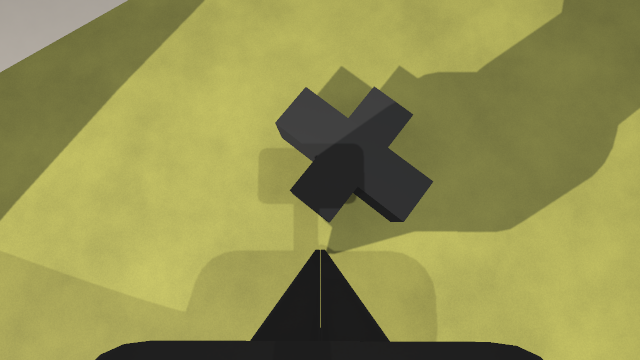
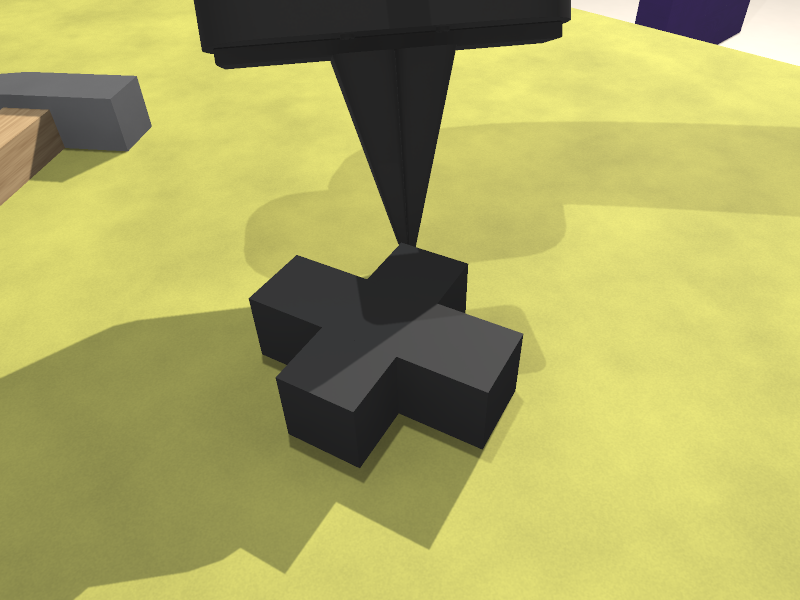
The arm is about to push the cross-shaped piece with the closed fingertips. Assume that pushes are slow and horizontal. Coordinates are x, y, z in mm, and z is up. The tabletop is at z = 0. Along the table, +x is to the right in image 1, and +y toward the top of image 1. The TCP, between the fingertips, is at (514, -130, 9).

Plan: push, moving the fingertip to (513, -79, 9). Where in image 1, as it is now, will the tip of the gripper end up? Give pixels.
(318, 172)

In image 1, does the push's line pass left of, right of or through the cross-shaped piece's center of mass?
Left of it

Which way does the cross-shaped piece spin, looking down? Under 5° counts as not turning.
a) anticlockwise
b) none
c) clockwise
c

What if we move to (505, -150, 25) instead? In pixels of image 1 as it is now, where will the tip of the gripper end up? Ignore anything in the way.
(301, 302)

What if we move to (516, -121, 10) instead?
(322, 242)
